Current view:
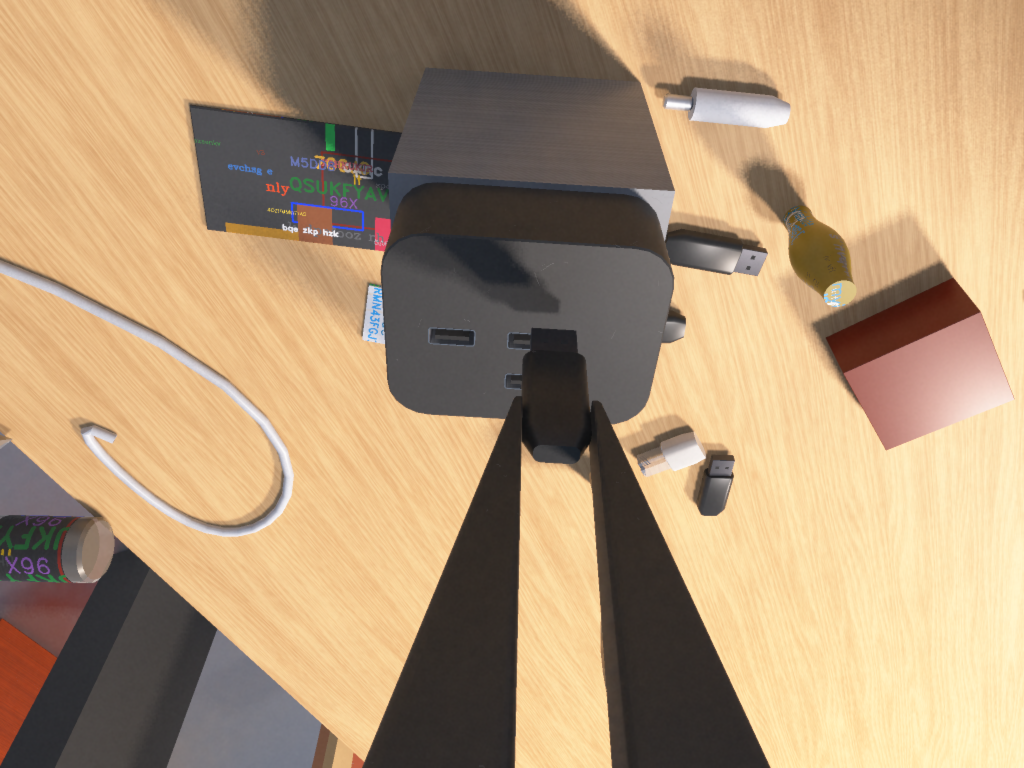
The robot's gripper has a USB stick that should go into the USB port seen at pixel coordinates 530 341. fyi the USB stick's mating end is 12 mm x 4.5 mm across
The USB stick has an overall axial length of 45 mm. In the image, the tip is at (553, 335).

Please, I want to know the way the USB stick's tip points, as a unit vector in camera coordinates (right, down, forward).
[0.02, -0.64, 0.77]

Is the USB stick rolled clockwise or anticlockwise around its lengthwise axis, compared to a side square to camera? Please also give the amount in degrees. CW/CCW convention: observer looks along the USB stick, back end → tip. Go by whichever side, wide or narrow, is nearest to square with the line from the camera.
Clockwise, 7°

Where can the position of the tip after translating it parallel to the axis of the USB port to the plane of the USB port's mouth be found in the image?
(552, 316)

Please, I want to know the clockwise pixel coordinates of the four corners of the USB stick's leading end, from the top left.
(531, 327), (576, 329), (574, 343), (530, 340)

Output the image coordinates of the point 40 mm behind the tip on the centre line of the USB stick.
(556, 439)

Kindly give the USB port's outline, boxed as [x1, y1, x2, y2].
[507, 332, 554, 350]

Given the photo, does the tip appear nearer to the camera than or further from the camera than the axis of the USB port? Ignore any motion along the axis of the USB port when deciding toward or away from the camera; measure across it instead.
Nearer

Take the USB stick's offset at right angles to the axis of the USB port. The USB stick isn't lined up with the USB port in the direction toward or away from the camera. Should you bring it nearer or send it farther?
Farther

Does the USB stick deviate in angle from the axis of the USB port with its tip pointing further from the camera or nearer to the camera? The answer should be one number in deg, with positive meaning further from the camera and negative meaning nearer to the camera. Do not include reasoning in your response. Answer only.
0

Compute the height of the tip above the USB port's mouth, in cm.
0.9 cm

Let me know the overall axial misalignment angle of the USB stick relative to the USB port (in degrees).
0°
